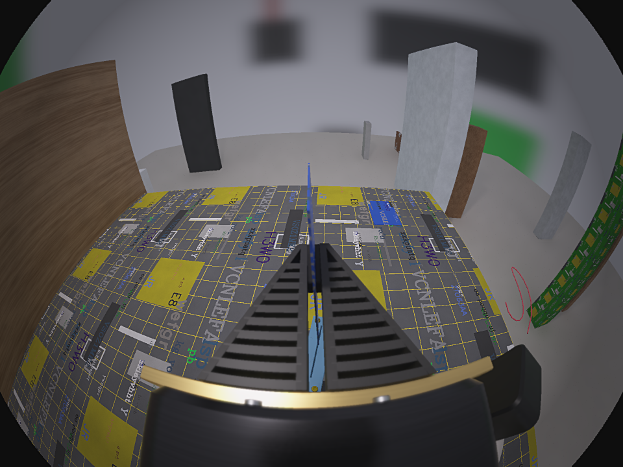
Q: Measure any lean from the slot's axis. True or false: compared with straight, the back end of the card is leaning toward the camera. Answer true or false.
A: false
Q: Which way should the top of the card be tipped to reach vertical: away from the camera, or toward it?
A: toward
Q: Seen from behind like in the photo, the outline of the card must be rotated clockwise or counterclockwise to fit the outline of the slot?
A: clockwise
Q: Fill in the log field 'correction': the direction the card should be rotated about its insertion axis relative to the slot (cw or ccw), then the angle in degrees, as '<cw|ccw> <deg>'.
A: cw 12
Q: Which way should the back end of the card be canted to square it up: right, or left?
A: It should be canted right.
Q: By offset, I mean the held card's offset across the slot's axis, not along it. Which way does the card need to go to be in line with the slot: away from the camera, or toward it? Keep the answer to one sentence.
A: It needs to go toward the camera.
